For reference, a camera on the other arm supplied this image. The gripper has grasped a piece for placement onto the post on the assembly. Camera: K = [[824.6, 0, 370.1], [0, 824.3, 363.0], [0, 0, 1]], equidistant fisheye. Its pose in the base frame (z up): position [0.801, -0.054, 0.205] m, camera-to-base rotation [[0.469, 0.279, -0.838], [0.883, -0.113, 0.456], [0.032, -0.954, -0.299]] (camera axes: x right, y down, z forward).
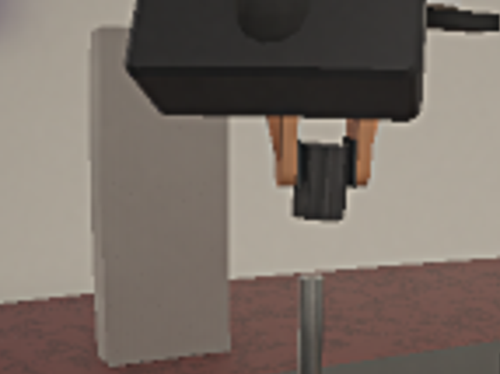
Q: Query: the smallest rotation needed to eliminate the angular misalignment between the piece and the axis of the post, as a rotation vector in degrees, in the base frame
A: [2, -3, 0]

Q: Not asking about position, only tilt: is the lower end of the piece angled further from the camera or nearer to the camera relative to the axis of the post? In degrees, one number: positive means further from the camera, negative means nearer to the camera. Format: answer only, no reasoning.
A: +2

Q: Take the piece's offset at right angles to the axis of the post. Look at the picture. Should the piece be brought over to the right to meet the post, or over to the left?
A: left

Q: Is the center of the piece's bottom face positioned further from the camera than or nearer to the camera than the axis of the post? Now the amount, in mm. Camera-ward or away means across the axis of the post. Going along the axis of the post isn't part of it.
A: Hard to tell from this view: probably between 28 mm nearer and 3 mm nearer. A closer look or another angle would help.

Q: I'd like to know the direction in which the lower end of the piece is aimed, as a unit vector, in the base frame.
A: [-0.05, -0.04, -1.00]

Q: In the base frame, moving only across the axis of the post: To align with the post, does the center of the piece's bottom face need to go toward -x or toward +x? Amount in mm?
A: Can't tell exactly from this view: somewhere between 12 mm -x and 0 mm. A closer look or another angle would help.

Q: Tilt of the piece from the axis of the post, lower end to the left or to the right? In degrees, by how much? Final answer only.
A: 3 deg left

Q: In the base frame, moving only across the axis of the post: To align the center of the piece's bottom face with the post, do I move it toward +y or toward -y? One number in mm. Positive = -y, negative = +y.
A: -2
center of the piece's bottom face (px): (317, 217)
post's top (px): (311, 275)
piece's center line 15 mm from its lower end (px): (321, 171)
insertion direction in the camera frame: [-0.03, 0.95, 0.30]
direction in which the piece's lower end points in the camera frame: [-0.09, 0.94, 0.32]
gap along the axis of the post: 21 mm
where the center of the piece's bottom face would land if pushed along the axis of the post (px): (316, 281)
